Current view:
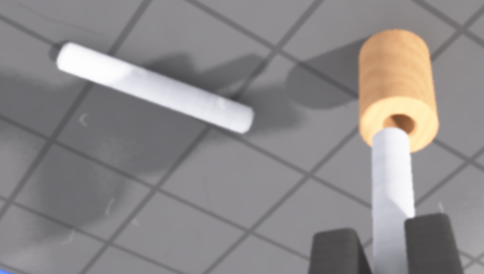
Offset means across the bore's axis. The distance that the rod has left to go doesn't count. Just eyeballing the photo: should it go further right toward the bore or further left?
It should go further right.
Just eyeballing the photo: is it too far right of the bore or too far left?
It's too far left.
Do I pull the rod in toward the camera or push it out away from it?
Push it out away from the camera, 12 mm.
